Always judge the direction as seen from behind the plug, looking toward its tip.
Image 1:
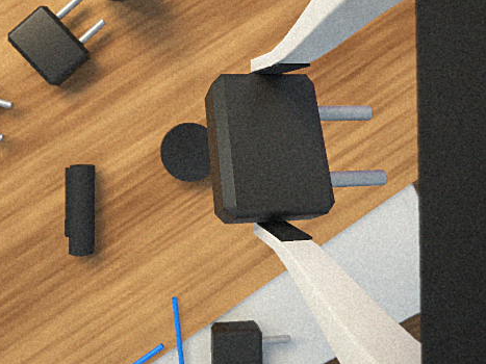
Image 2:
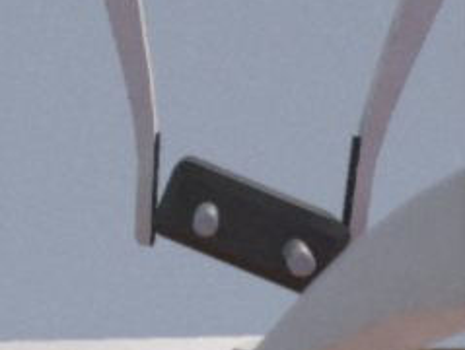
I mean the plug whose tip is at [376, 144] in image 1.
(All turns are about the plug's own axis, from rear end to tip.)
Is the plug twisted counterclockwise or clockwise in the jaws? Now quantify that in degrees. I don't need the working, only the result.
counterclockwise, 20 deg

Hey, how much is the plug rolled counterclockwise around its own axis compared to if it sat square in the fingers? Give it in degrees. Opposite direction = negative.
20
